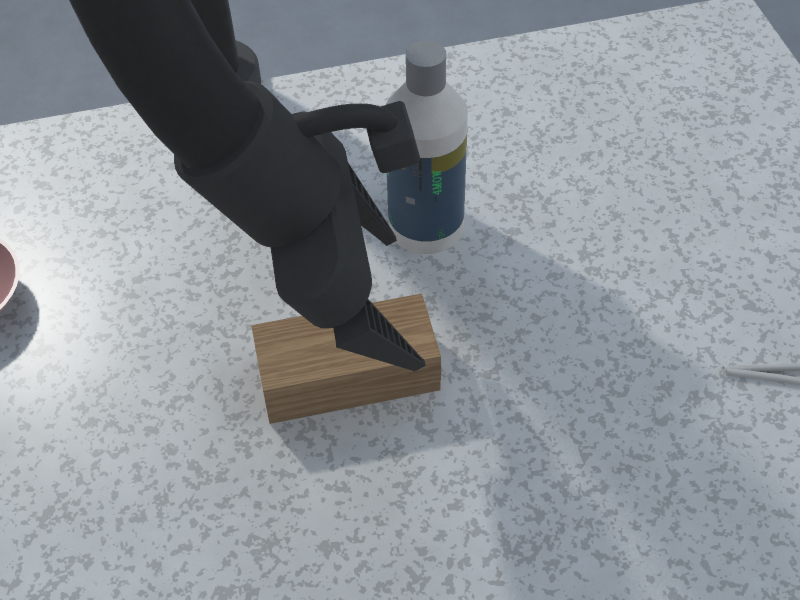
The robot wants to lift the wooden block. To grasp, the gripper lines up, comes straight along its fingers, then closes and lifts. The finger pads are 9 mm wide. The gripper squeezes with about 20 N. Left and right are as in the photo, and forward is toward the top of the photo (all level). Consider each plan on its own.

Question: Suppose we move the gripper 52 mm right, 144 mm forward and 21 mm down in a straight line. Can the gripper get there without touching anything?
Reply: No

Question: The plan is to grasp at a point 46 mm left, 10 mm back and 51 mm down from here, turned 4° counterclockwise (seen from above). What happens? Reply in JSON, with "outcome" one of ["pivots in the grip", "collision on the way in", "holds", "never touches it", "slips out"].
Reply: {"outcome": "holds"}

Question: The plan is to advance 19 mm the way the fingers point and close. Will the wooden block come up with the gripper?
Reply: No

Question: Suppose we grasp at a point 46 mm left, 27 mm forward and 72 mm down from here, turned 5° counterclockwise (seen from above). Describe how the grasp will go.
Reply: A finger hits the wooden block on the way in.

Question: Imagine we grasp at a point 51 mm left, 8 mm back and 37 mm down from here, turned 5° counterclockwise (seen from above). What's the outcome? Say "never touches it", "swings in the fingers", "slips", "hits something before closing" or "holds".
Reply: holds

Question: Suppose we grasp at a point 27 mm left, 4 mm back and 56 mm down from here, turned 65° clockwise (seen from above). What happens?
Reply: A finger hits the wooden block on the way in.

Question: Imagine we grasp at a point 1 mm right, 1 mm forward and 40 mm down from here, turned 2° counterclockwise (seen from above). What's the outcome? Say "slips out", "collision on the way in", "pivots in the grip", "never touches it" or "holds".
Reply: holds

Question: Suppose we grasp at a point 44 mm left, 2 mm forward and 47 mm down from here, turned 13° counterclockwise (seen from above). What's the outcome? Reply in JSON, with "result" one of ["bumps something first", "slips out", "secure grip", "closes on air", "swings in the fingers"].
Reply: {"result": "secure grip"}

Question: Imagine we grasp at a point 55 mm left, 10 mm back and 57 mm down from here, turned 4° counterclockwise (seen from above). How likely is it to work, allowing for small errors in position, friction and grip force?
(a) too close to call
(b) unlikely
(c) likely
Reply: c

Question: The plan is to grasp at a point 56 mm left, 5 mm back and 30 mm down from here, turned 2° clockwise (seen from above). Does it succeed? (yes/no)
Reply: no
